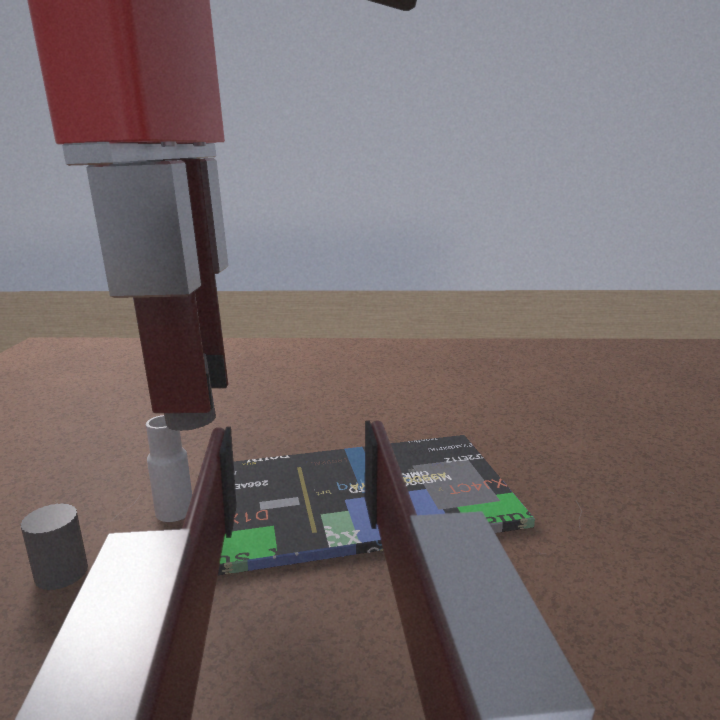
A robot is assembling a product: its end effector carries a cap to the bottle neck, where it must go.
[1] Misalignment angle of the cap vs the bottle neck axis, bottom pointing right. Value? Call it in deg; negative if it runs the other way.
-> 3

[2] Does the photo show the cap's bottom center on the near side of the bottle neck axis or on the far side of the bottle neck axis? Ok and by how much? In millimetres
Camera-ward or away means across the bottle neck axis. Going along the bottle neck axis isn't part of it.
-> near side, 28.0 mm

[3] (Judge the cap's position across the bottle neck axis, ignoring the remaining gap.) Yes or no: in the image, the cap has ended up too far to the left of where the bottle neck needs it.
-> No

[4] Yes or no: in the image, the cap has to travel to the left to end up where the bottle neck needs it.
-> Yes

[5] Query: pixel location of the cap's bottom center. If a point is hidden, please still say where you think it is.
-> (191, 420)

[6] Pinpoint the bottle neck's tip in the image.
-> (162, 421)

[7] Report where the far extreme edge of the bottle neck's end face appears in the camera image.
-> (161, 415)

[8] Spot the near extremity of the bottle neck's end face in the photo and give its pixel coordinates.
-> (162, 428)

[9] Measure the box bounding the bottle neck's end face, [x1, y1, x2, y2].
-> [145, 414, 178, 428]

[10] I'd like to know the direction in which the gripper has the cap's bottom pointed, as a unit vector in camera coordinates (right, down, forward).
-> [0.07, 0.95, 0.31]

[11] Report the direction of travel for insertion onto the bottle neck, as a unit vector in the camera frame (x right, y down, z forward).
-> [0.01, 0.94, 0.34]

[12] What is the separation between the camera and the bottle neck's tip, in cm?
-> 29.5 cm

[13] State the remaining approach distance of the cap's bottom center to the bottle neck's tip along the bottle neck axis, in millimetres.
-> 11.0 mm

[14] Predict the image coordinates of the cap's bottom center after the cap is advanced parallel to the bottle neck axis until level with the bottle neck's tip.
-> (194, 443)
